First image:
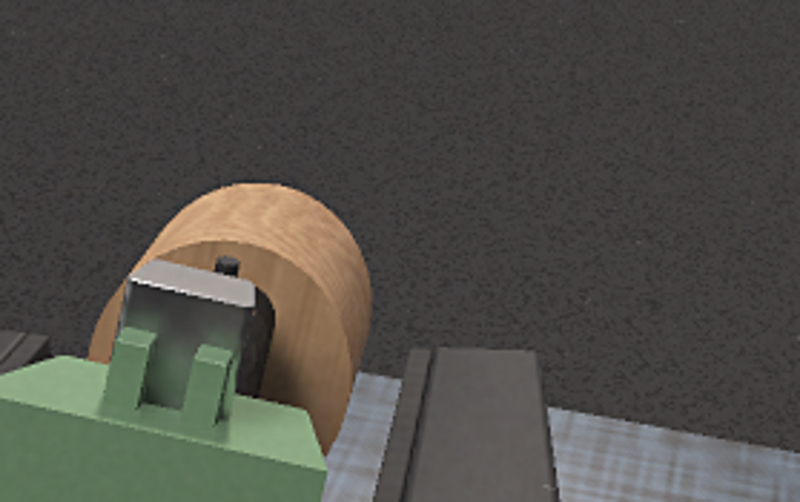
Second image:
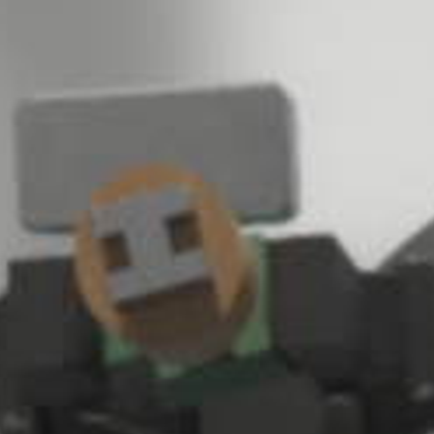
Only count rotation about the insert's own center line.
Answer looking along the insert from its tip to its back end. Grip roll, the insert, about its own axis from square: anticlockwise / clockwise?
Anticlockwise
